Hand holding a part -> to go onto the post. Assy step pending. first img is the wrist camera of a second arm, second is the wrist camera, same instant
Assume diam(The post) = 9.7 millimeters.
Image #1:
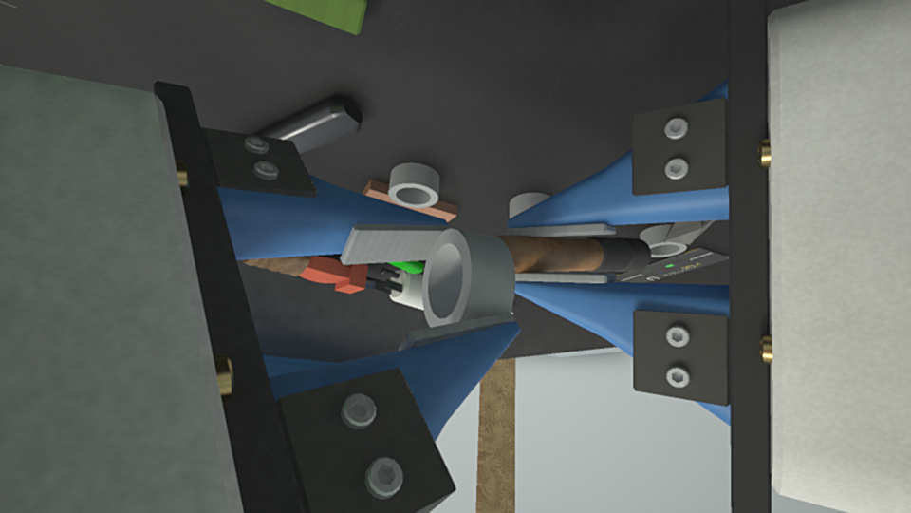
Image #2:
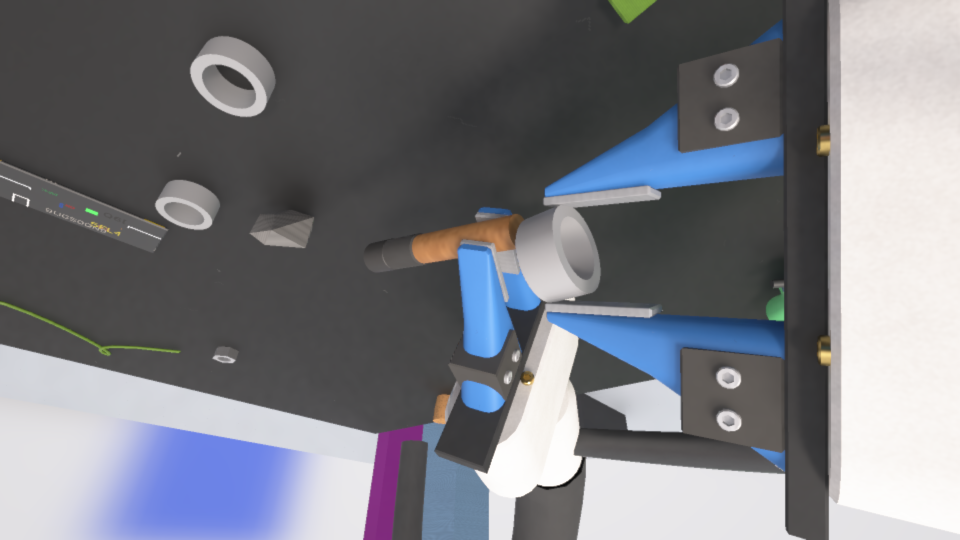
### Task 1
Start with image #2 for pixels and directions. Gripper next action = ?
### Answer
Tilt the part's rear end 10 deg down in the image, pivoting on its leading end. Move the part 8.7 mm up in the image. Then guide it straight on.
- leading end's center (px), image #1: [485, 285]
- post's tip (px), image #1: [494, 254]
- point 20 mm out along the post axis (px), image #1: [425, 253]
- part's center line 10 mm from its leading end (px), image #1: [447, 281]
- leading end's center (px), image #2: [541, 260]
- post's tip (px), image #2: [518, 231]
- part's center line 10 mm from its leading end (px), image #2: [574, 249]
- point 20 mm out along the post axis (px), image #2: [585, 218]
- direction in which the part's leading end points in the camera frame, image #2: [-0.75, 0.27, 0.60]
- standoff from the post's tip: 7.0 mm
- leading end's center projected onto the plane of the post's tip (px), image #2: [519, 263]
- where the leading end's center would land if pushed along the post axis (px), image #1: [508, 284]
